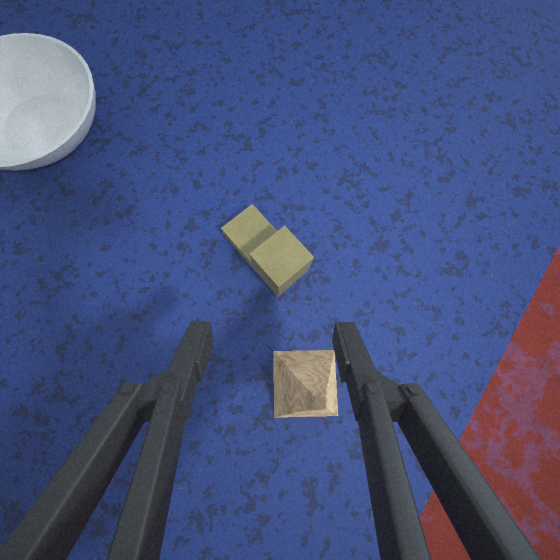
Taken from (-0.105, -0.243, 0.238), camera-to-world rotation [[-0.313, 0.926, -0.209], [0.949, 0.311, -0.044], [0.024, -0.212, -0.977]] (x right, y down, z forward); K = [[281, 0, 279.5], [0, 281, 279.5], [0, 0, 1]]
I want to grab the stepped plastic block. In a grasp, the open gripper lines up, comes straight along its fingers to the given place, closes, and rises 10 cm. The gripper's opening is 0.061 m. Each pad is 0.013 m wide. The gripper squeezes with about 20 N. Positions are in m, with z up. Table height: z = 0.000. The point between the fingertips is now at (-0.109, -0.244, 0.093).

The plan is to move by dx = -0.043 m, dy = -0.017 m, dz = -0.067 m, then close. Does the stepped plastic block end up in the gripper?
No.

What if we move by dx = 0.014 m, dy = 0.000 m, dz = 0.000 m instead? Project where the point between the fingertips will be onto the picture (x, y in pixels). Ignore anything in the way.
(264, 358)

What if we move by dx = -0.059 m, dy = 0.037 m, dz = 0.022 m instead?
(388, 233)
